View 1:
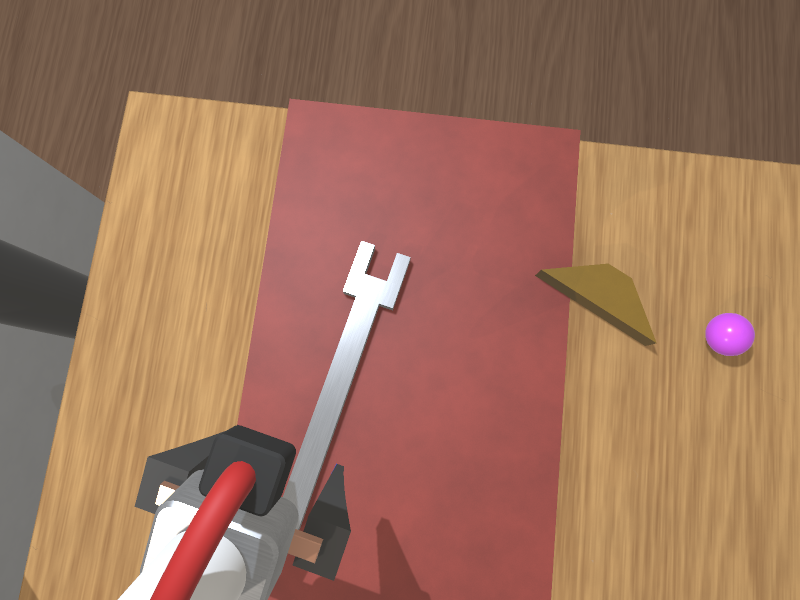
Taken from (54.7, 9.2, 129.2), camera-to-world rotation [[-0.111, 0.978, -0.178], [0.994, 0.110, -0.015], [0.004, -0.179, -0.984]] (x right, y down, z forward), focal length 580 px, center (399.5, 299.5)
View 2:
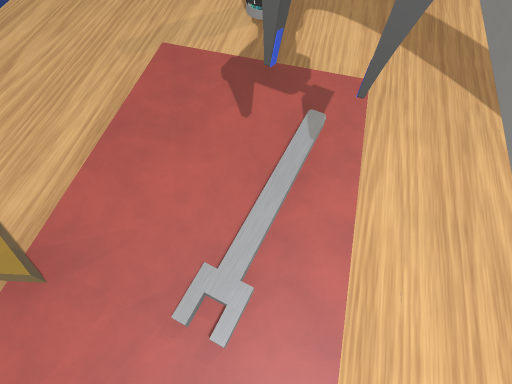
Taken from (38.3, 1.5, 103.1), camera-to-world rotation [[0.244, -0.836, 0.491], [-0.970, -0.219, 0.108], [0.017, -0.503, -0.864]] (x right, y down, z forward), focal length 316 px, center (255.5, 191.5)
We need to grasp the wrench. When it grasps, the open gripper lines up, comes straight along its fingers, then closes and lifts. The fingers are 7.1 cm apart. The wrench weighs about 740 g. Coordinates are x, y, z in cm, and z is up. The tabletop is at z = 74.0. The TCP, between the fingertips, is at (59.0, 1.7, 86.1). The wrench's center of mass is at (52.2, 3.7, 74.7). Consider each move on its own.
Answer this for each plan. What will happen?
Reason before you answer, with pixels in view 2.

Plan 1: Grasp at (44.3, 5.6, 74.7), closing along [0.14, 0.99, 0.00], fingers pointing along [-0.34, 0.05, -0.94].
Open fingertips: (187, 271) and (260, 302)
Their height above the table: 0.7 cm
Way in: clear.
The fingers overlap it by 0.9 cm from their tips.
Width at the pads: 5.0 cm
Once gripped, the pads press on it head-on.
Weight: about 740 g
Center of mass: (263, 213)
That's more twist than the pads can resist.
Answer: It swings in the fingers, since they grip too far from its center of mass.

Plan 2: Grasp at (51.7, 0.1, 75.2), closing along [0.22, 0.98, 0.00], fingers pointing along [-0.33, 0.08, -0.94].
Open fingertips: (266, 209) and (333, 240)
Their height above the table: 1.2 cm
Way in: a finger hits the wrench at (268, 203).
Answer: A finger hits the wrench on the way in.

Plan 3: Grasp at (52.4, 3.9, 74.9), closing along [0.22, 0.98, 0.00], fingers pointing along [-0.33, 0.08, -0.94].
Open fingertips: (231, 196) and (295, 225)
Their height above the table: 0.9 cm
Way in: clear.
The fingers overlap it by 0.7 cm from their tips.
Width at the pads: 2.2 cm
Once gripped, the pads press on it head-on.
Weight: about 740 g
Center of mass: (263, 213)
The pads can hold that.
Answer: It's held firmly, and lifts cleanly.

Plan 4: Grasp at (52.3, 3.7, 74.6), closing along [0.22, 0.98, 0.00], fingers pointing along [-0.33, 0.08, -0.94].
Open fingertips: (233, 199) and (296, 228)
Their height above the table: 0.6 cm
Way in: clear.
The fingers overlap it by 1.0 cm from their tips.
Width at the pads: 2.2 cm
Once gripped, the pads press on it head-on.
Weight: about 740 g
Center of mass: (263, 213)
The pads can hold that.
Answer: It's held firmly, and lifts cleanly.

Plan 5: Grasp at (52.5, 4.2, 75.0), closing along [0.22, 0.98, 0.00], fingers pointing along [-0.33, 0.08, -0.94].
Open fingertips: (228, 194) and (292, 223)
Their height above the table: 1.0 cm
Way in: clear.
The fingers overlap it by 0.6 cm from their tips.
Width at the pads: 2.2 cm
Once gripped, the pads press on it head-on.
Weight: about 740 g
Center of mass: (263, 213)
The pads can hold that.
Answer: It's held firmly, and lifts cleanly.

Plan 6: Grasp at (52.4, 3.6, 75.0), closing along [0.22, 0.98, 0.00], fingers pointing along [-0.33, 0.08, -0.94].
Open fingertips: (234, 196) and (298, 225)
Their height above the table: 1.0 cm
Way in: clear.
The fingers overlap it by 0.6 cm from their tips.
Width at the pads: 2.2 cm
Once gripped, the pads press on it head-on.
Weight: about 740 g
Center of mass: (263, 213)
The pads can hold that.
Answer: It's held firmly, and lifts cleanly.

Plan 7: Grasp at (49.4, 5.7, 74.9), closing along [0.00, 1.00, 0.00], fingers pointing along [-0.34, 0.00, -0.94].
Open fingertips: (202, 224) and (273, 241)
Their height above the table: 0.9 cm
Way in: clear.
The fingers overlap it by 0.6 cm from their tips.
Width at the pads: 2.7 cm
Once gripped, the pads press on it about 15° from head-on.
Weight: about 740 g
Center of mass: (263, 213)
That's more twist than the pads can resist.
Answer: It swings in the fingers, since they grip too far from its center of mass.

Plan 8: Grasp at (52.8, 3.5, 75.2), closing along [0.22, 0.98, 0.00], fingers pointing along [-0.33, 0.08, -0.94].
Open fingertips: (236, 192) and (300, 221)
Their height above the table: 1.2 cm
Way in: clear.
The fingers overlap it by 0.4 cm from their tips.
Width at the pads: 2.2 cm
Once gripped, the pads press on it head-on.
Weight: about 740 g
Center of mass: (263, 213)
The pads can hold that.
Answer: It's held firmly, and lifts cleanly.
